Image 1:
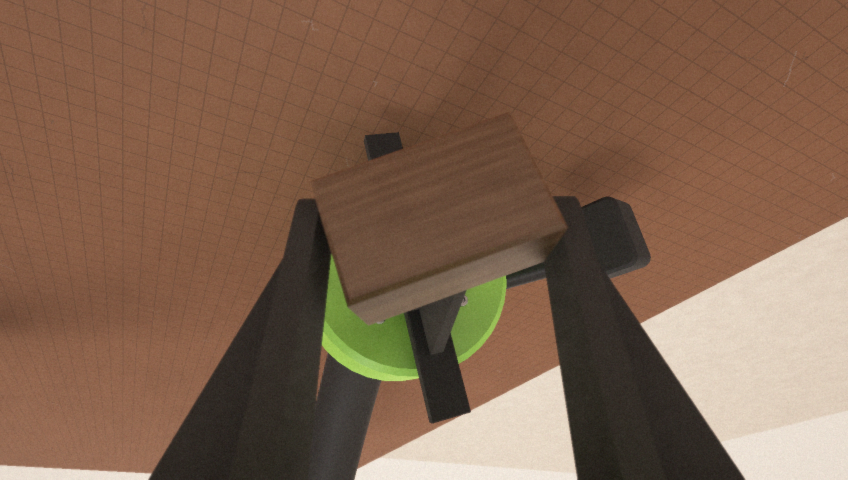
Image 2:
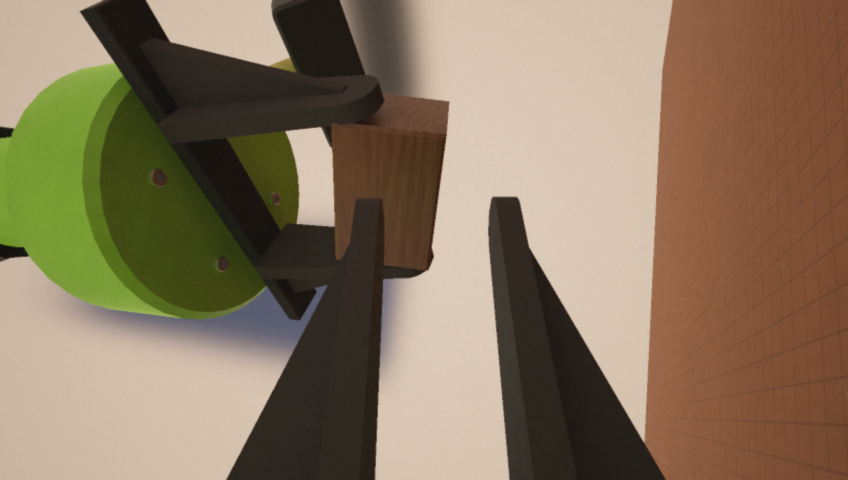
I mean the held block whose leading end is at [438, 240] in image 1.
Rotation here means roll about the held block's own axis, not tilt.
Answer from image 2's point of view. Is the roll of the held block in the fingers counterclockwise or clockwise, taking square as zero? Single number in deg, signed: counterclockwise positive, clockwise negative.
-19

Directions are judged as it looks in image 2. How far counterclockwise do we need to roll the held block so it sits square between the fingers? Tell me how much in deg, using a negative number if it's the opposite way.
19

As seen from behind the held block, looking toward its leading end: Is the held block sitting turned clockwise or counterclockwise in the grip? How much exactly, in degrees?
19 deg counterclockwise

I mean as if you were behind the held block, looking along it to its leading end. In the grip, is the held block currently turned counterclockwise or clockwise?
Counterclockwise
